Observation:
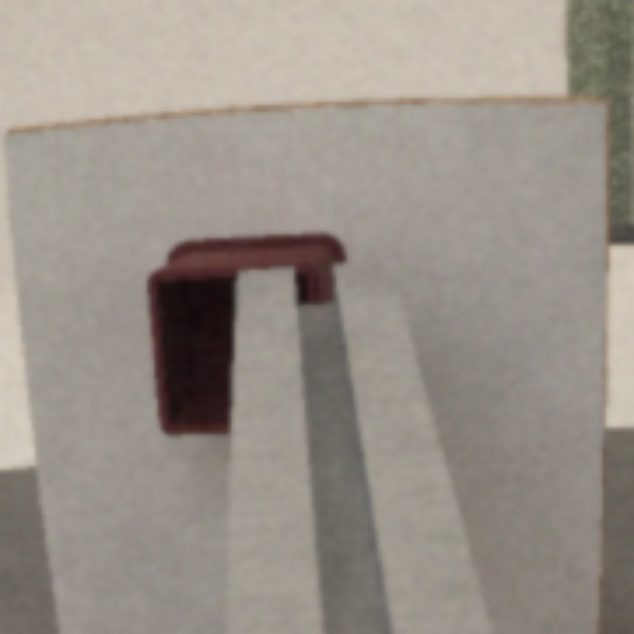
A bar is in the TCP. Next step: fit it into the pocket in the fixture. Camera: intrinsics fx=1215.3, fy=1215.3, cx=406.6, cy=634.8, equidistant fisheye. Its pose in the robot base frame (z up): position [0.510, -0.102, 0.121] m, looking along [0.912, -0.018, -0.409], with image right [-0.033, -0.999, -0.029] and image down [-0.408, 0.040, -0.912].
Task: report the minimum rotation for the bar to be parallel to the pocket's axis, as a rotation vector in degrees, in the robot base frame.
[1, 14, -8]

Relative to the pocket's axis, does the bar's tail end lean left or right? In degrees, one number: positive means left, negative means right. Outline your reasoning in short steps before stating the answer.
Tip at (317, 334)
50 mm back along its center line: (339, 531)
If it were straight, that would be at (262, 424)
The difference has a component of 71.5 px right
At about 10.12 px/mm, that's 71.5 / 10.12 = 7.1 mm
Its tail end leans asin(7.1 / 50) = 8° that way, so its tip points left
Final answer: -8

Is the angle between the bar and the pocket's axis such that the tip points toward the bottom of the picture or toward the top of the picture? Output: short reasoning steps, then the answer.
Tip at (317, 334)
50 mm back along its center line: (339, 531)
If it were straight, that would be at (262, 424)
The difference has a component of 112.0 px toward the bottom of the picture
At about 9.74 px/mm, that's 112.0 / 9.74 = 11.5 mm
Its tail end leans asin(11.5 / 50) = 13° that way, so its tip points toward the top of the picture
Final answer: up

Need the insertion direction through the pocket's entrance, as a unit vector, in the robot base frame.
[1.00, -0.07, 0.00]

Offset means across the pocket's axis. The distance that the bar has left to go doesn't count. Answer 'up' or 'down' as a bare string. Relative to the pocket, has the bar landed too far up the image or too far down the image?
up

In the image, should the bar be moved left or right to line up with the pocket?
Left

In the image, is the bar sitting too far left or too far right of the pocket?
Right

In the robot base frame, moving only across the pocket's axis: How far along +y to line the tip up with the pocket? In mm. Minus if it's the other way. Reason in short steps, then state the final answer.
Move right ≈ -12.0 mm, along [-0.07, -1.00, -0.03]
Move toward the bottom of the picture ≈ 2.9 mm, along [0.00, 0.03, -1.00]
y: -12.0 × -1.0 + 2.9 × 0.03 = 12.1 mm
Final answer: +12.1
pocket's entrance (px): (235, 350)
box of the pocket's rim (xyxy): [156, 272, 314, 426]
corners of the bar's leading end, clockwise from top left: (237, 271), (389, 260), (393, 394), (250, 405)
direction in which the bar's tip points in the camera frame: [-0.11, -0.61, 0.79]
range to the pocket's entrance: 17.2 cm

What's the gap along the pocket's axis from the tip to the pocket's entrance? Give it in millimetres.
Unclear from nearly end-on: about 0 to 16 mm. A side view would help.
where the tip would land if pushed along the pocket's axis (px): (320, 329)
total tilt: 16 deg
